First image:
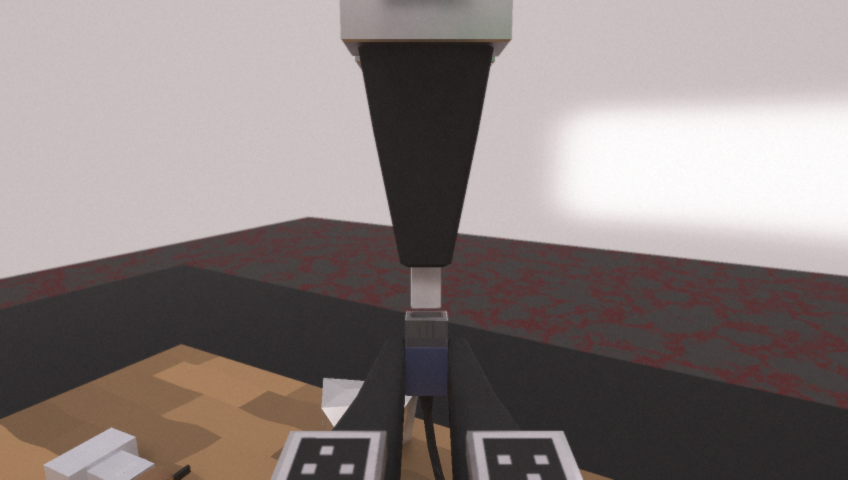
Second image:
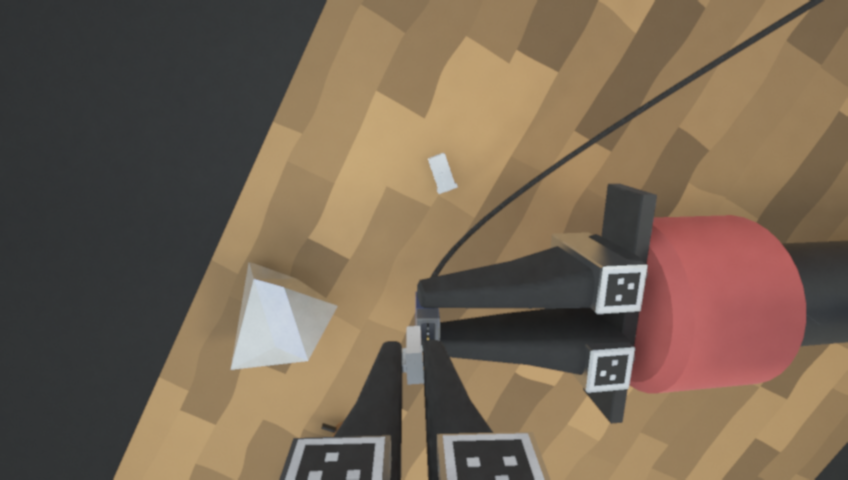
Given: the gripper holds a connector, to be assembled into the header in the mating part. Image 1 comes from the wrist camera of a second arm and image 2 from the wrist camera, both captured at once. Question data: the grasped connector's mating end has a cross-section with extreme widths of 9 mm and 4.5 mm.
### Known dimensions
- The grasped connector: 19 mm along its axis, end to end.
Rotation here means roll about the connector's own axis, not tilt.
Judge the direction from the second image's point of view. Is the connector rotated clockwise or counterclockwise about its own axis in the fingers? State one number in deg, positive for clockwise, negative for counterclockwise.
-3
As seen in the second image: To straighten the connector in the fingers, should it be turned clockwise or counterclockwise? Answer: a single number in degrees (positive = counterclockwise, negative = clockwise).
-3
